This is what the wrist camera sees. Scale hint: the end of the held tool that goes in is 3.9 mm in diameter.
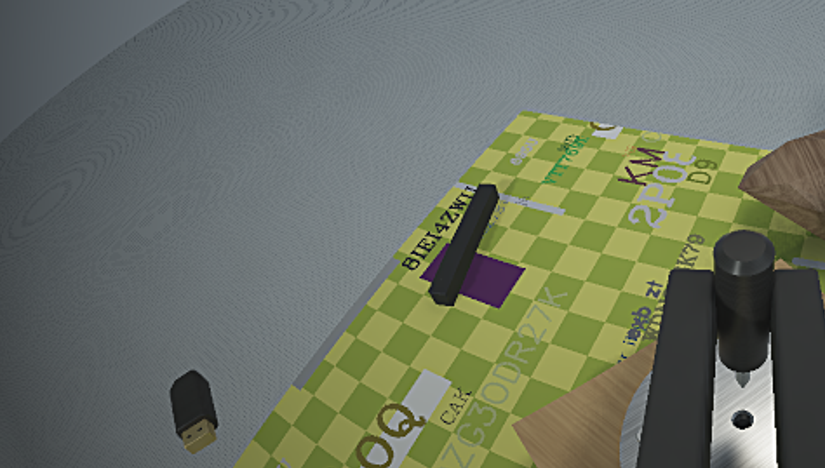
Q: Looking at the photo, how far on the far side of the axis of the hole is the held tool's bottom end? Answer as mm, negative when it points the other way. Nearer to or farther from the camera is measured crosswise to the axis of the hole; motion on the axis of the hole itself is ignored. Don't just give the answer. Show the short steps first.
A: Tip at (742, 387), hole at (742, 419)
Gap along the axis ≈ 21.1 mm
Pushed straight in, it lands at (742, 417)
Its miss has a component of 1.9 px to the far side
Scale that way ≈ 2.82 px/mm
Offset = 1.9 / 2.82 = 0.7 mm
Answer: 0.7

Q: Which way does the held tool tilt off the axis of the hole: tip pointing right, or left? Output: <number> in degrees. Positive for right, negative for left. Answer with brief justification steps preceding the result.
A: Tip at (742, 387)
50 mm back along its center line: (743, 279)
If it were straight, that would be at (742, 279)
The difference has a component of 1.3 px right
At about 4.69 px/mm, that's 1.3 / 4.69 = 0.3 mm
Its back end leans asin(0.3 / 50) = 0° that way
Answer: 0

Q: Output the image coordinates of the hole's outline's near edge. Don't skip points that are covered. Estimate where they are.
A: (742, 427)

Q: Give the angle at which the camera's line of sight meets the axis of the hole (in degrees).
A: 24°

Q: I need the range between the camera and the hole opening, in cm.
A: 18.4 cm

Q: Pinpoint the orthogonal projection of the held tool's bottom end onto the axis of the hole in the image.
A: (742, 389)
